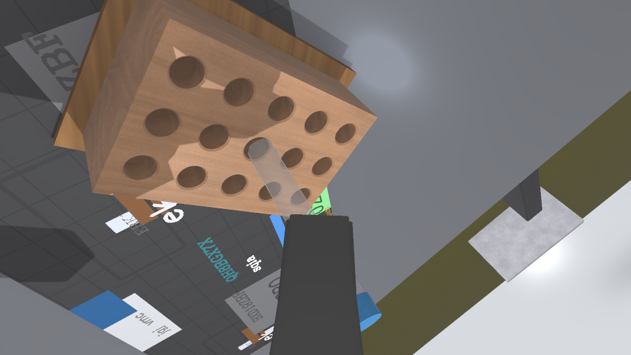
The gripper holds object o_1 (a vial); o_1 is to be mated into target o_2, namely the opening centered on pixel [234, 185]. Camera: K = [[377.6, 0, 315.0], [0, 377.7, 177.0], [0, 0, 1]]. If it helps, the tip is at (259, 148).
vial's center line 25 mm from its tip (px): (283, 188)
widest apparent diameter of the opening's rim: 26 px
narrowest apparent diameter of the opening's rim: 18 px
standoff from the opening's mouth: 11 mm
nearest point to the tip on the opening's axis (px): (242, 200)
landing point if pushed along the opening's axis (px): (250, 134)
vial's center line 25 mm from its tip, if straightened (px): (283, 184)
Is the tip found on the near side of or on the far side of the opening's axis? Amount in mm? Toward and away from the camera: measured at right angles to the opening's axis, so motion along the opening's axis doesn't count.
25 mm to the near side
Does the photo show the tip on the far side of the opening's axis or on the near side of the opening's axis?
near side
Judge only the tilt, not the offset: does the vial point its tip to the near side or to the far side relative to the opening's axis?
near side
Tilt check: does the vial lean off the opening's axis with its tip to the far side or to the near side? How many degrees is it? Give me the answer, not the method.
6° to the near side
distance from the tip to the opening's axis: 31 mm
